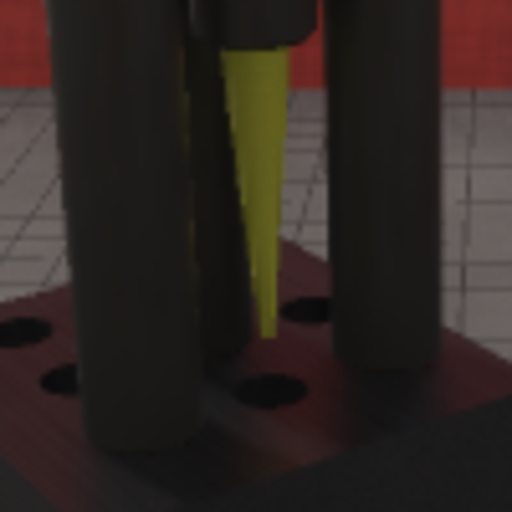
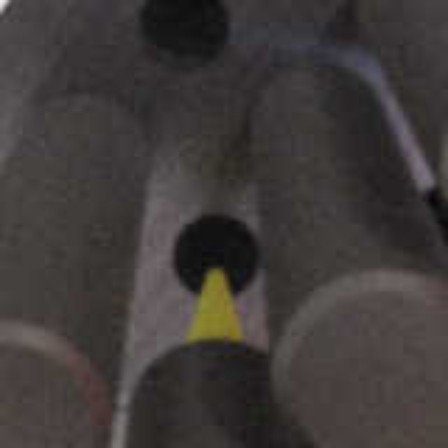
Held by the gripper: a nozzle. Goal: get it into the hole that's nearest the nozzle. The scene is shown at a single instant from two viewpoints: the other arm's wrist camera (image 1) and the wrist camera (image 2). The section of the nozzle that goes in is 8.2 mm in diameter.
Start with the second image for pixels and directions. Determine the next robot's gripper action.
It's lined up and straight, so push it straight in.
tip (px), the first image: (267, 336)
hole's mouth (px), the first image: (271, 391)
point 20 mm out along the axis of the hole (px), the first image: (264, 239)
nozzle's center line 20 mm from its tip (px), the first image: (260, 180)
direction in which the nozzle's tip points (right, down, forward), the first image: [0.01, 0.93, 0.38]
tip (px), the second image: (215, 277)
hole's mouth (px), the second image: (216, 257)
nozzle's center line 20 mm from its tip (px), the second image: (215, 344)
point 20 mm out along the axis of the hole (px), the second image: (216, 318)
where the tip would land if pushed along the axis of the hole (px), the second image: (215, 255)
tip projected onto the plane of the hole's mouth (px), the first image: (269, 391)
